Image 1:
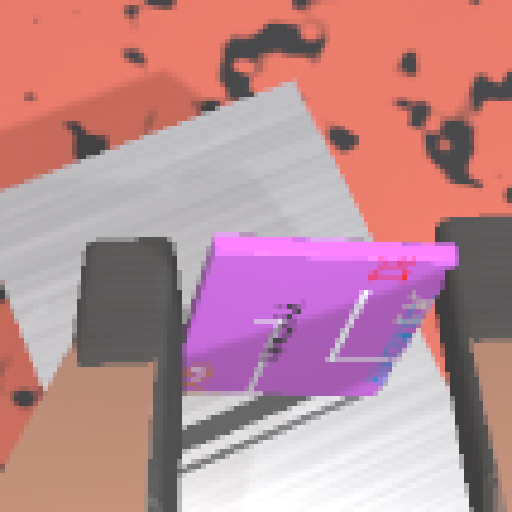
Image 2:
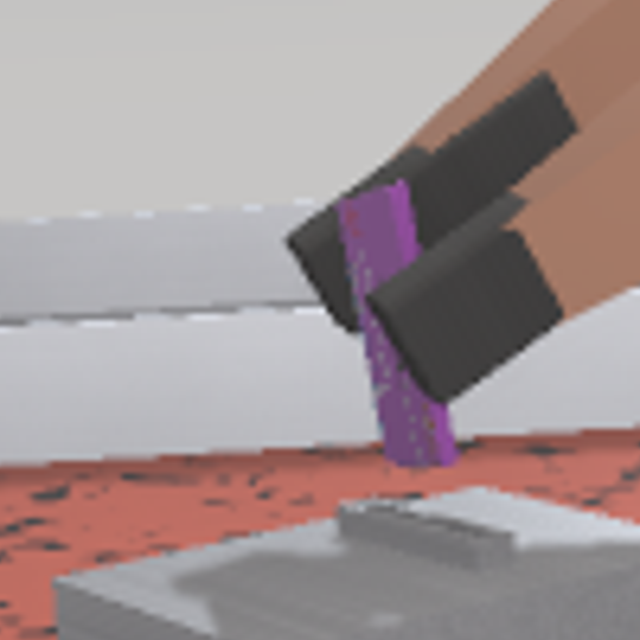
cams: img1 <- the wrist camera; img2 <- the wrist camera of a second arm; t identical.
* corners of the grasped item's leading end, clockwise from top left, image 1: [169, 375], [373, 380], [375, 397], [169, 392]
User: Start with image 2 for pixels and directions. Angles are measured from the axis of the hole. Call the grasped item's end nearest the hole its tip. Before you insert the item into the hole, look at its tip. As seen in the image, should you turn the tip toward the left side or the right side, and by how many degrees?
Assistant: The left side, 9.7 degrees
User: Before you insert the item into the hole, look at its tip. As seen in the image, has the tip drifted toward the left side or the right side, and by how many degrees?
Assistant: The right side, 9.7 degrees
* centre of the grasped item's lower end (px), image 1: [273, 387]
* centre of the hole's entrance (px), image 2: [423, 518]
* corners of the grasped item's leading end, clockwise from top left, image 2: [386, 465], [402, 461], [459, 464], [442, 468]
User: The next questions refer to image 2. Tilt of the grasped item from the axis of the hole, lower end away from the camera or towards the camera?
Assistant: towards
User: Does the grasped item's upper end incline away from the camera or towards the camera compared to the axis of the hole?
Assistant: away
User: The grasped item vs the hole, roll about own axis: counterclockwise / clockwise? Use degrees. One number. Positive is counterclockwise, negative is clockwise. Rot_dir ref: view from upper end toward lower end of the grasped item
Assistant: -21.0
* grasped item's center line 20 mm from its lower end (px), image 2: [389, 296]
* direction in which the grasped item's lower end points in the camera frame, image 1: [-0.25, 0.55, 0.80]
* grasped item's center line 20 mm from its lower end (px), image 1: [311, 306]
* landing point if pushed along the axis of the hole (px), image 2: [422, 518]
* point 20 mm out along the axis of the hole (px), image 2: [419, 351]
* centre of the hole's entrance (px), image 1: [271, 403]
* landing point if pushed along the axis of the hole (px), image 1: [272, 403]
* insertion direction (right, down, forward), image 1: [-0.09, 0.44, 0.89]
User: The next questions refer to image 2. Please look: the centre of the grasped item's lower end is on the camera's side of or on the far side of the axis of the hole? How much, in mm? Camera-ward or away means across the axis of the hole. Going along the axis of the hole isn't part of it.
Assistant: 0 mm
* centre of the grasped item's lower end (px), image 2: [421, 464]
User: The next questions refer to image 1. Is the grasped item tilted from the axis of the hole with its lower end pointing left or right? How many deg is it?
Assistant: 9.3° left
